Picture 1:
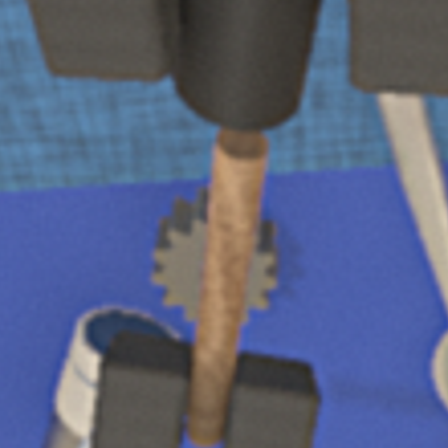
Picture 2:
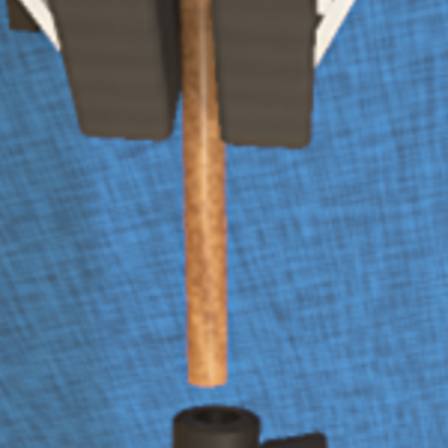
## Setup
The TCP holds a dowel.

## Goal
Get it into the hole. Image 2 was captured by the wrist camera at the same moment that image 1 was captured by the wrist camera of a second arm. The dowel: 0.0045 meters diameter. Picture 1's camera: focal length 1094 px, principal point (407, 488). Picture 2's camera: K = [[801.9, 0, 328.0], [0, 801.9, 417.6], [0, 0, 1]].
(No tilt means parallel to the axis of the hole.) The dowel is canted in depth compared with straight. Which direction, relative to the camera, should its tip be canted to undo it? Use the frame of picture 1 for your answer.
Toward the camera
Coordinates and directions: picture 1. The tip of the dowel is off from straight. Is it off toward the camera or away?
away
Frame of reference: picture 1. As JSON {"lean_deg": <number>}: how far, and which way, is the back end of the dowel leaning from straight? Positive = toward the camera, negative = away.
{"lean_deg": 2}
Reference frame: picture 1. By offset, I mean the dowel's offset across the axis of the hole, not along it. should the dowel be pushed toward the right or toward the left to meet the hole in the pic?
toward the left
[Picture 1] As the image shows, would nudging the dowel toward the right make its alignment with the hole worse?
Yes
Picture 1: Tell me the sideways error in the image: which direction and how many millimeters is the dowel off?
Right, 1 mm
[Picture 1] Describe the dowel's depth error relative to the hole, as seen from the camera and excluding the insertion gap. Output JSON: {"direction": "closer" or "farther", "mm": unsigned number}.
{"direction": "closer", "mm": 1}
